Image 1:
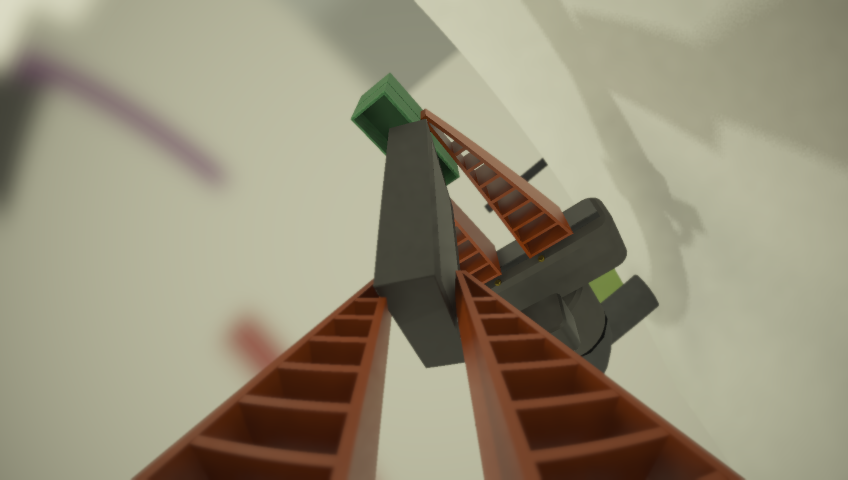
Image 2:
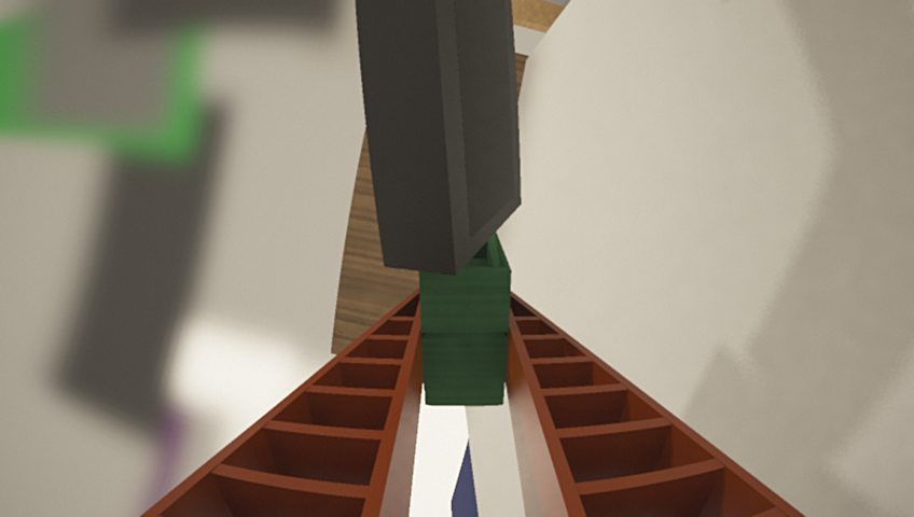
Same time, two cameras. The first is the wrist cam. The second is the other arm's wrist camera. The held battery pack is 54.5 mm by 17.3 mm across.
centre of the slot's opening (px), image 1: (407, 148)
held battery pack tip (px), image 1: (423, 170)
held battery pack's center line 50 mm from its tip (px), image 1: (426, 243)
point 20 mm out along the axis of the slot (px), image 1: (406, 167)
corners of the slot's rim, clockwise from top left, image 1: (353, 119), (384, 94), (456, 177), (427, 196)
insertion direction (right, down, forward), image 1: [-0.02, -0.62, 0.78]
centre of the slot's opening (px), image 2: (463, 237)
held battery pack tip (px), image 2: (465, 230)
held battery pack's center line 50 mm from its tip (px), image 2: (452, 40)
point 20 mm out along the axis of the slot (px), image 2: (463, 171)
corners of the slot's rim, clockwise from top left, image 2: (436, 218), (488, 218), (505, 267), (424, 267)
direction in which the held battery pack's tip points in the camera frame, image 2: [0.07, 0.92, 0.39]
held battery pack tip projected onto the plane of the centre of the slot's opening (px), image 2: (465, 248)
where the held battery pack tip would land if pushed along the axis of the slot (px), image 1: (423, 165)
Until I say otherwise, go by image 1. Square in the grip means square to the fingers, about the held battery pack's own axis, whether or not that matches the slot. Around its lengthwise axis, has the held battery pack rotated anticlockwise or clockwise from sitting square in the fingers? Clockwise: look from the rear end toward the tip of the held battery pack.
anticlockwise
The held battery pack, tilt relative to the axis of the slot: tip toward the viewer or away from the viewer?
toward
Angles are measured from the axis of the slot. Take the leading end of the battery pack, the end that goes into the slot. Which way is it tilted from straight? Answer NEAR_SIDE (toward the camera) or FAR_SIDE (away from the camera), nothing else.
NEAR_SIDE
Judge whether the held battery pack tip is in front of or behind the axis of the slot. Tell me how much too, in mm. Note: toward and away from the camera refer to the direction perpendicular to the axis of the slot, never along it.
behind, 9.4 mm
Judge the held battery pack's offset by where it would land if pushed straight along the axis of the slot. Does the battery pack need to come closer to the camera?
Yes.
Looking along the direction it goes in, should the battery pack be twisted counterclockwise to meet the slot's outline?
Yes.
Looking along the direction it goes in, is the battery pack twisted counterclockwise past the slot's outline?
No.
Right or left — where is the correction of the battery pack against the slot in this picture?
Left
